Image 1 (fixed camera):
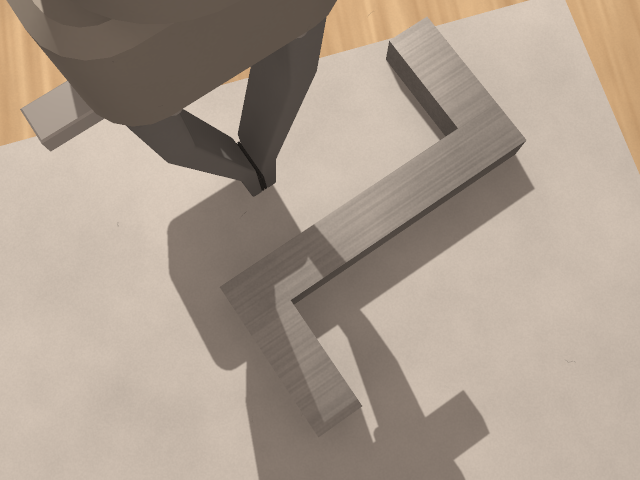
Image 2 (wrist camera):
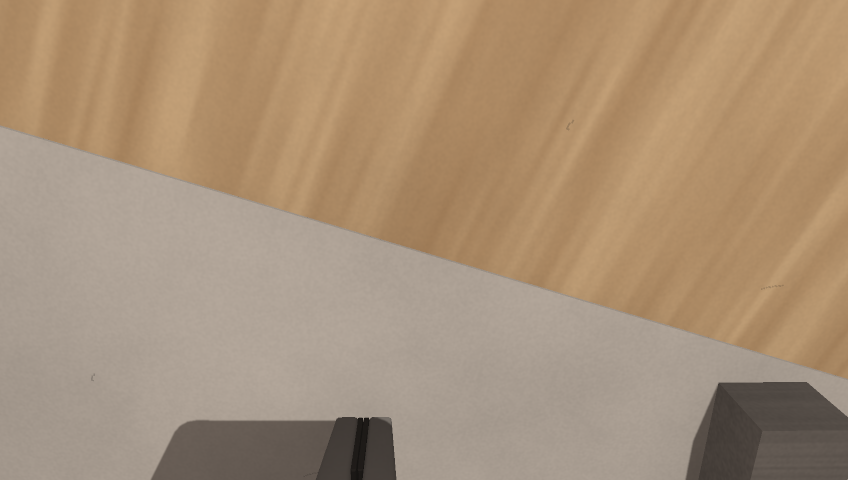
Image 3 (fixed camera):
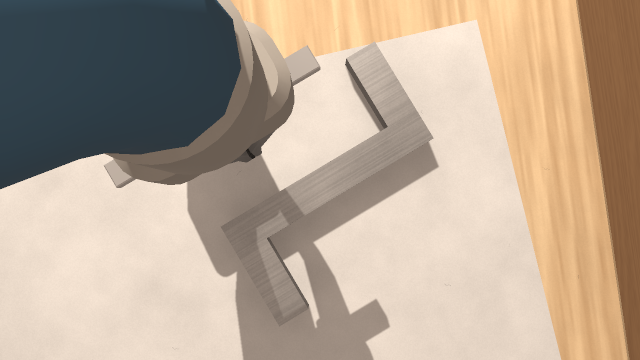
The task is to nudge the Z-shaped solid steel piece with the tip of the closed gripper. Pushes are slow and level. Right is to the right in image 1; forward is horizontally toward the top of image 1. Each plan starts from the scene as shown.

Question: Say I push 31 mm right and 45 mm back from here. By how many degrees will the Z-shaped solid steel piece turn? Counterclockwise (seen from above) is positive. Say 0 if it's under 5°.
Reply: 21

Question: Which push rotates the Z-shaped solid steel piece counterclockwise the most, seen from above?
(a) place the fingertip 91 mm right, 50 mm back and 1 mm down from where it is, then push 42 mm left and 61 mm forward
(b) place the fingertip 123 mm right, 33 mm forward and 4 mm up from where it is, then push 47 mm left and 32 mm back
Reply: (a)

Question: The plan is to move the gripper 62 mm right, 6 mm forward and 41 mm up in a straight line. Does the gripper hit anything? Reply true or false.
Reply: false

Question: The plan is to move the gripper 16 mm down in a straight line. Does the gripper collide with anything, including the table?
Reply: Yes

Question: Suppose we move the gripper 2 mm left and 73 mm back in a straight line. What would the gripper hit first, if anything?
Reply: The Z-shaped solid steel piece

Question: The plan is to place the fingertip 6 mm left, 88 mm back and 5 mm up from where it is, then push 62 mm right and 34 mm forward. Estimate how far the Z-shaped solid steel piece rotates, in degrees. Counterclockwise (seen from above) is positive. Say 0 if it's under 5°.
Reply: 18
